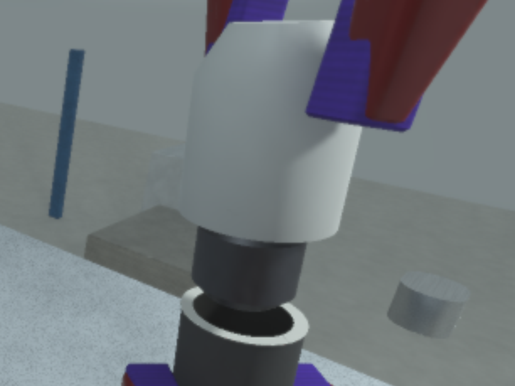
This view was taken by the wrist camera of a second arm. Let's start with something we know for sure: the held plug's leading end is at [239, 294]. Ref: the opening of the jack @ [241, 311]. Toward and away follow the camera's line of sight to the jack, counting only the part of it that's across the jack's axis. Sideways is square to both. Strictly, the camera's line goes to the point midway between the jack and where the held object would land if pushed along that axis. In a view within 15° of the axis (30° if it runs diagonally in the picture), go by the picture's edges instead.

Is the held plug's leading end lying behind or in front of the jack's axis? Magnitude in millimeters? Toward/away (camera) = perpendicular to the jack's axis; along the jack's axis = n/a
3.6 mm in front

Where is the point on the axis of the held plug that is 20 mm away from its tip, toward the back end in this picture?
[259, 177]

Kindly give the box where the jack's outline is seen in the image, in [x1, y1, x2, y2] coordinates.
[192, 289, 293, 337]

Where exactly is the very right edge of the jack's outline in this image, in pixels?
[294, 323]

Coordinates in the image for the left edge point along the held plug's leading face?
[204, 287]

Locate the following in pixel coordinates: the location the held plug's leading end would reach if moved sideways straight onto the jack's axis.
[246, 286]

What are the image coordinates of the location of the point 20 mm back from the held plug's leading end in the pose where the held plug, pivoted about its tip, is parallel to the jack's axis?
[259, 177]

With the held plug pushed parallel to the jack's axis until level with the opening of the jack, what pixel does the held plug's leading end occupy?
[235, 320]

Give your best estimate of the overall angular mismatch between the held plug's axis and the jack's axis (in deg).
0.0
